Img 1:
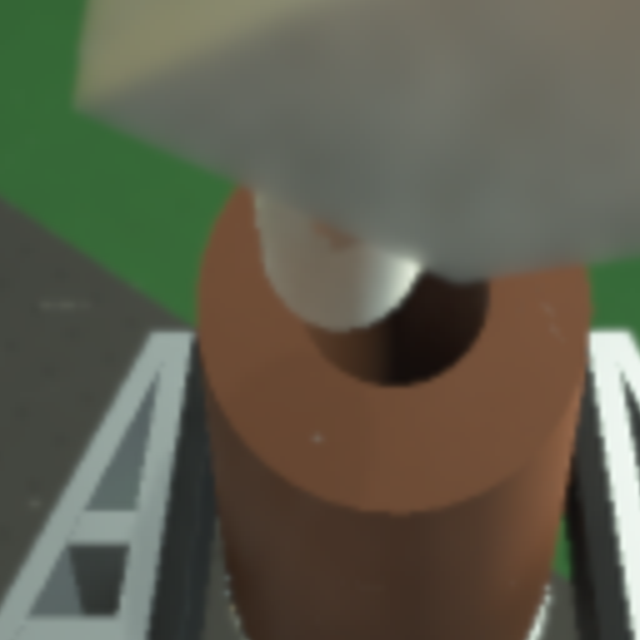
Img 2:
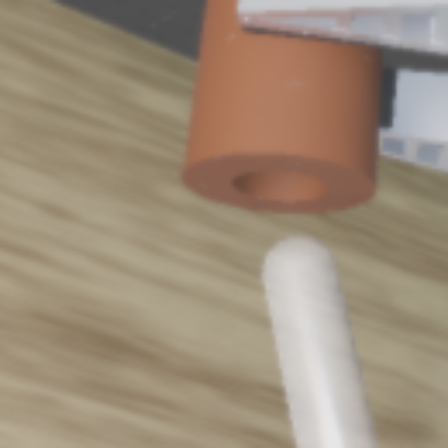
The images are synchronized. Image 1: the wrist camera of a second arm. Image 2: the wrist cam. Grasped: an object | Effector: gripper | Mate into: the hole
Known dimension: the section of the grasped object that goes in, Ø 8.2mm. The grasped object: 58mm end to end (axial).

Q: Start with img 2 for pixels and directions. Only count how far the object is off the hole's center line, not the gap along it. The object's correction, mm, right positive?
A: -2 mm
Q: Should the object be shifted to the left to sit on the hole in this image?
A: Yes
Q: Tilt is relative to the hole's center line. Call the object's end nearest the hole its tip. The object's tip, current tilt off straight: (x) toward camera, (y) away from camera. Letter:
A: y
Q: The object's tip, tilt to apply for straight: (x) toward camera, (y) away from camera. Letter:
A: x
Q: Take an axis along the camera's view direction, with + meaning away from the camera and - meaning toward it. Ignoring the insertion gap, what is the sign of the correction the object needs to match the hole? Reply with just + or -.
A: -
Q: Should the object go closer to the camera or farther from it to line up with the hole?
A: Closer
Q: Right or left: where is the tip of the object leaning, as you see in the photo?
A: left
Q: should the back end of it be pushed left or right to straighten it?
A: left
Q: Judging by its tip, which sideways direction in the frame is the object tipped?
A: Left
